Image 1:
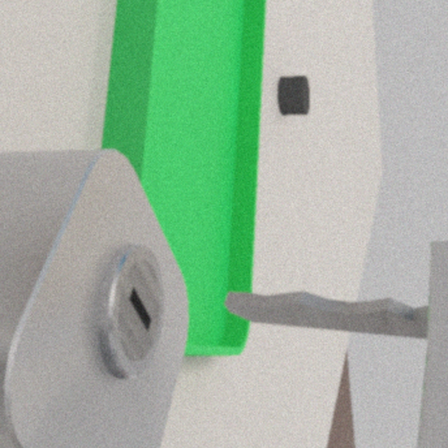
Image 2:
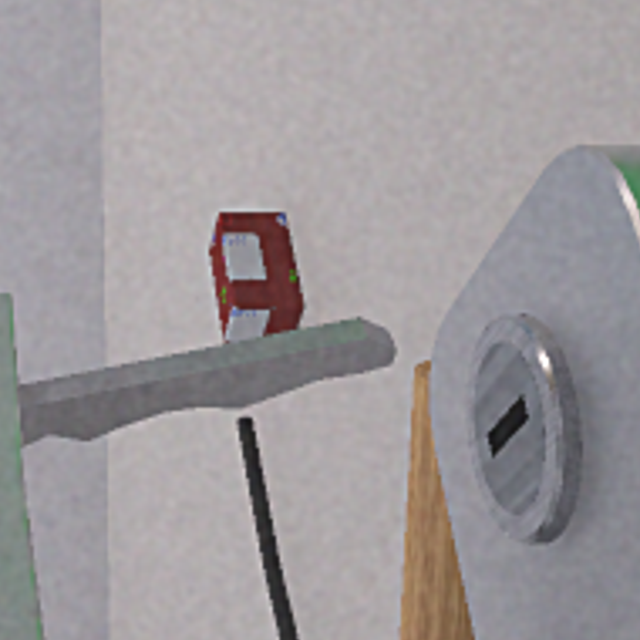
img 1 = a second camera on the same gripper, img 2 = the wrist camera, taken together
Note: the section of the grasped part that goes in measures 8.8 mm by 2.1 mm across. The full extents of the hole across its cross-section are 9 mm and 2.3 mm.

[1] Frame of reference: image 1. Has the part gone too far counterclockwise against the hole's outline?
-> Yes
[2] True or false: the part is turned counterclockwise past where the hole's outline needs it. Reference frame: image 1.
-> True
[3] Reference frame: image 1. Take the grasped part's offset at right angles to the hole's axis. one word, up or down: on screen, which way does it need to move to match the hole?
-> down
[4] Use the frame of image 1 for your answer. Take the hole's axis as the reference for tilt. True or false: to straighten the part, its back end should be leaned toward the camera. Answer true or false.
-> false
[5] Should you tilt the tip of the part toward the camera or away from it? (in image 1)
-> toward
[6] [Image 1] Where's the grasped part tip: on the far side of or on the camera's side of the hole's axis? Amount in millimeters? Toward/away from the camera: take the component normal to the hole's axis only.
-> 7.4 mm to the far side
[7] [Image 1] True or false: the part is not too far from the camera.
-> False
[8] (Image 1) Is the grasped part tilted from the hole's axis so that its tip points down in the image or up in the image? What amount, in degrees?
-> 6° up
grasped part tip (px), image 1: [229, 301]
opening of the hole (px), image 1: [140, 309]
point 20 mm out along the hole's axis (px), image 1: [275, 306]
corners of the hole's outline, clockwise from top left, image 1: [133, 285], [151, 319], [147, 332], [128, 299]
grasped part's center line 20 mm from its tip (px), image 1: [350, 313]
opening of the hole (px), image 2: [507, 426]
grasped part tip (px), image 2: [390, 347]
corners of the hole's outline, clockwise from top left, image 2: [523, 393], [529, 418], [493, 458], [487, 434]
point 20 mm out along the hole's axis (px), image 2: [278, 424]
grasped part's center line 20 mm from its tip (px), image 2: [162, 393]
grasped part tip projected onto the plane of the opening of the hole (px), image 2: [517, 348]
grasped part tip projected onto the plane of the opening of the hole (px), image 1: [159, 303]
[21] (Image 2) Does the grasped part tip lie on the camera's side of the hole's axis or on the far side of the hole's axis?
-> camera's side
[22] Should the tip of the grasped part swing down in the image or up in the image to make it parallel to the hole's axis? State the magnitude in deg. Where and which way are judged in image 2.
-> 12° down
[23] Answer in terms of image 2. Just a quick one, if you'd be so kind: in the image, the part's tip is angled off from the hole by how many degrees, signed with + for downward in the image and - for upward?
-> -12°
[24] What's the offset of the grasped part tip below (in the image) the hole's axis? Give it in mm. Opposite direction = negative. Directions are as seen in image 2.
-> -6.7
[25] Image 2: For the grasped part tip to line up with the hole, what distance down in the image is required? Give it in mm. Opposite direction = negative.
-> 6.7
